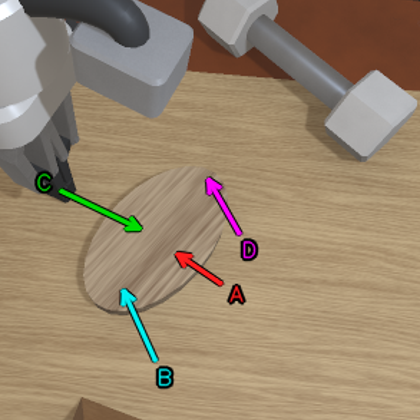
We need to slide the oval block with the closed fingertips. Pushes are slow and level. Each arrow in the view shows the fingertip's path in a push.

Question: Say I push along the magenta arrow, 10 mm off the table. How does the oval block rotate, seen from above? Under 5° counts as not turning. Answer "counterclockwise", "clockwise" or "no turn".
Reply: counterclockwise
